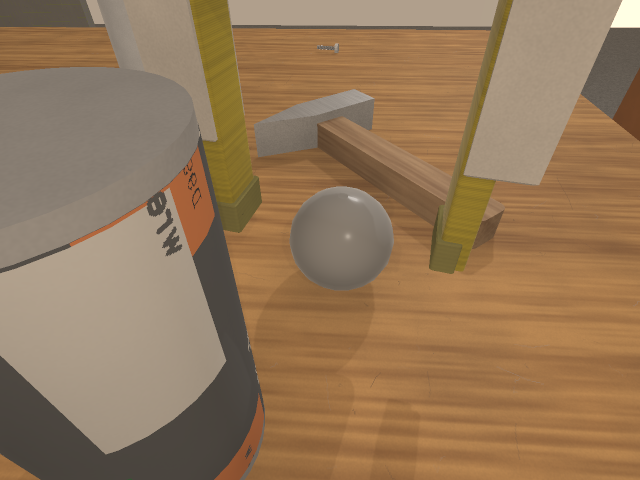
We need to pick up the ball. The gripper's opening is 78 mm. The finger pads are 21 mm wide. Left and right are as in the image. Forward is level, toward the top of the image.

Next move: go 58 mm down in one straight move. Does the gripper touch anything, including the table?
Yes
